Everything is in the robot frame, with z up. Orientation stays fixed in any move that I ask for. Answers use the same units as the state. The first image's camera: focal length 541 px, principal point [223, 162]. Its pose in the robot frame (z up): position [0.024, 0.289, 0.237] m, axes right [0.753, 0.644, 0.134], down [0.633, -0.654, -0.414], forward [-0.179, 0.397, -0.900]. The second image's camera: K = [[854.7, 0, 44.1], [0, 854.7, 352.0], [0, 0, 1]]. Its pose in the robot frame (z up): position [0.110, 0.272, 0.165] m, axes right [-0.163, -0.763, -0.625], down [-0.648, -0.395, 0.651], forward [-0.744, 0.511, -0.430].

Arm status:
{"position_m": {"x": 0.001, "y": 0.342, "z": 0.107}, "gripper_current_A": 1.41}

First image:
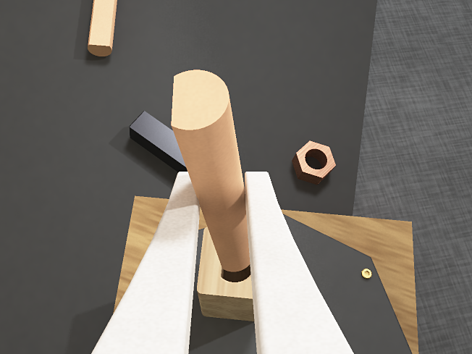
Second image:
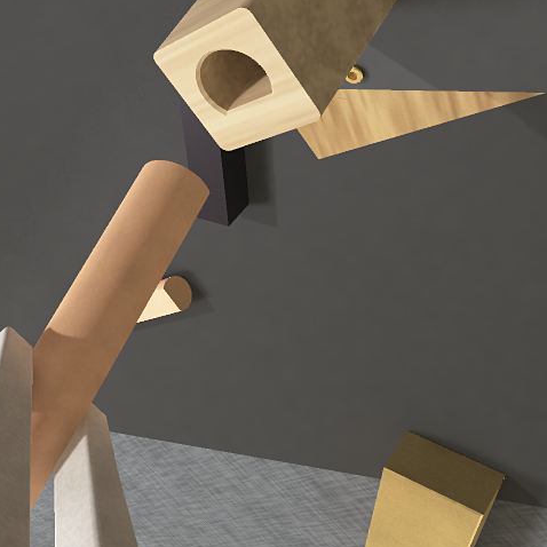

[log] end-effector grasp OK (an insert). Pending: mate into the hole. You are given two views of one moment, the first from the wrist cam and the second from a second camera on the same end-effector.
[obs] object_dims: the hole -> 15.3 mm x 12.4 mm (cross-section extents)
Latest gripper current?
1.41 A
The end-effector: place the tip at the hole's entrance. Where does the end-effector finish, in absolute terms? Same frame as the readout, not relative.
{"x": 0.002, "y": 0.348, "z": 0.077}
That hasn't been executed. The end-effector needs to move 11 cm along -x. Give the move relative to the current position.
{"x": -0.110, "y": 0.000, "z": 0.000}
